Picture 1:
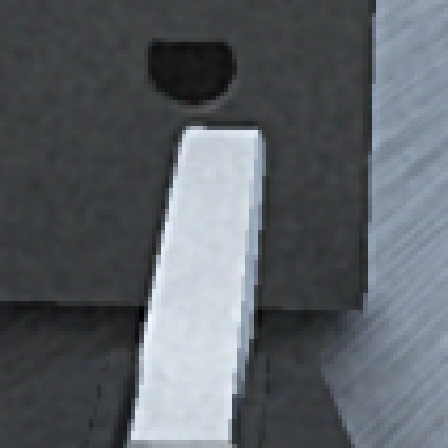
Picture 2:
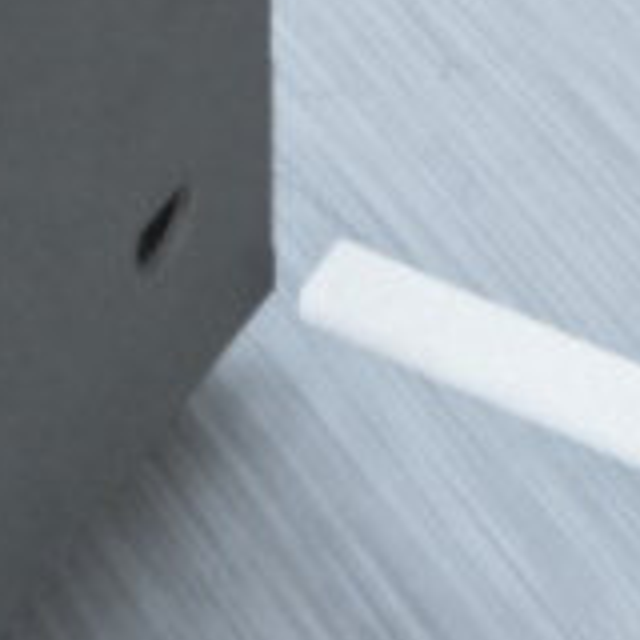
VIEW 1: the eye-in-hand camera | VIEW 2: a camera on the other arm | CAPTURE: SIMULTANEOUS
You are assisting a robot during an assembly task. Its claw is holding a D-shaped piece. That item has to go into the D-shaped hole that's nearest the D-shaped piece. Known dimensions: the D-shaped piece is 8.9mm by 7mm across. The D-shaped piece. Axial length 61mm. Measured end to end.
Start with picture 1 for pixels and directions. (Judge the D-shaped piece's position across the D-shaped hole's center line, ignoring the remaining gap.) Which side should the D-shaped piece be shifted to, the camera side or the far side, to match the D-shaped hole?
The camera side, 2.4 mm.
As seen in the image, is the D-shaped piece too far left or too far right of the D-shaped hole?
Too far right
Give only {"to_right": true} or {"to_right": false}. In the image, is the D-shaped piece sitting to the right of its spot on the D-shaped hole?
{"to_right": true}
